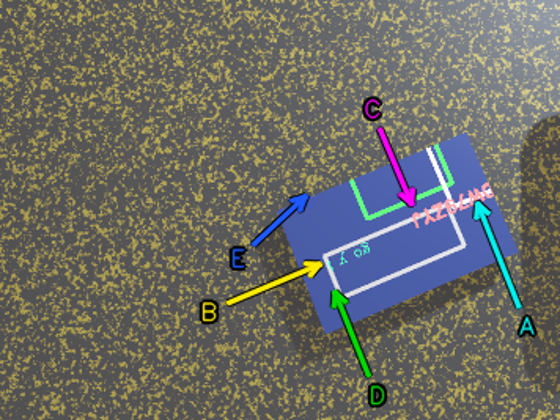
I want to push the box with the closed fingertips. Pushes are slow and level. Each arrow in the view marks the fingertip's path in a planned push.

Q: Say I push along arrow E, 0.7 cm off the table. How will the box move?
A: It slides, and turns clockwise by about 20° (seen from above).
